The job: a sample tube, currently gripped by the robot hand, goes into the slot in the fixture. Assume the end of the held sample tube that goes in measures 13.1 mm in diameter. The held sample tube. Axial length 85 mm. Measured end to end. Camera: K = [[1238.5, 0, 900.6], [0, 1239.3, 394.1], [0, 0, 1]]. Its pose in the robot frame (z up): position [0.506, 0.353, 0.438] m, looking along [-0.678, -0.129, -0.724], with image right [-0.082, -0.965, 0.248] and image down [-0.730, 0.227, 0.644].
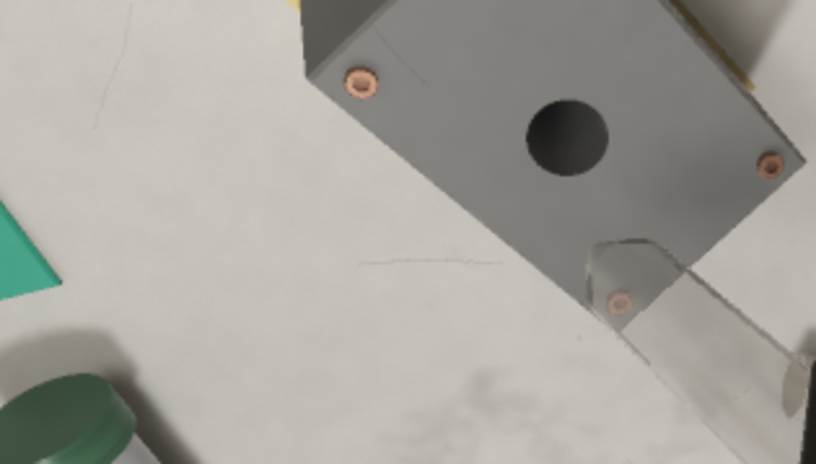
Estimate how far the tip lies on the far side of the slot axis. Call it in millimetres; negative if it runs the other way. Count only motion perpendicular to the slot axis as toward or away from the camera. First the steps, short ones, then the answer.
Tip at [599, 253], slot at [568, 138]
Gap along the axis ≈ 42.3 mm
Pushed straight in, it lands at [547, 139]
Its miss has a component of 7.1 px toward the camera
Scale that way ≈ 5.69 px/mm
Offset = 7.1 / 5.69 = 1.2 mm
Answer: -1.2
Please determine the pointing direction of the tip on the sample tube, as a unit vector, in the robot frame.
[-0.12, 0.35, -0.93]
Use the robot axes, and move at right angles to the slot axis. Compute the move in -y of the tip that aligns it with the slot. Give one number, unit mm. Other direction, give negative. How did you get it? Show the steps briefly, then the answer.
Move right ≈ 3.1 mm, along [0.12, -0.98, -0.16]
Move away from the camera ≈ 1.3 mm, along [-0.99, -0.14, 0.06]
y: 3.1 × -0.98 + 1.3 × -0.14 = -3.2 mm
Answer: 3.2
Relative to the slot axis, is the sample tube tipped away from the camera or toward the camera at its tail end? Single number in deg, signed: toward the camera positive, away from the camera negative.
1
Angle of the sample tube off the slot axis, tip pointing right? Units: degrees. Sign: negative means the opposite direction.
-12
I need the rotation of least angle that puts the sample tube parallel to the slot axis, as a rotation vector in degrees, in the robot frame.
[-11, -2, 1]
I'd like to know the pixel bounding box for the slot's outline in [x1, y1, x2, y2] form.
[526, 99, 608, 176]
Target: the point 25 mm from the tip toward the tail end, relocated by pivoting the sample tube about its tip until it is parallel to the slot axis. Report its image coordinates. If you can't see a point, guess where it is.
[639, 342]
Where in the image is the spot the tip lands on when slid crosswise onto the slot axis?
[622, 251]
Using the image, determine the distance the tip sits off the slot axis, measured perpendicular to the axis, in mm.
3.4 mm
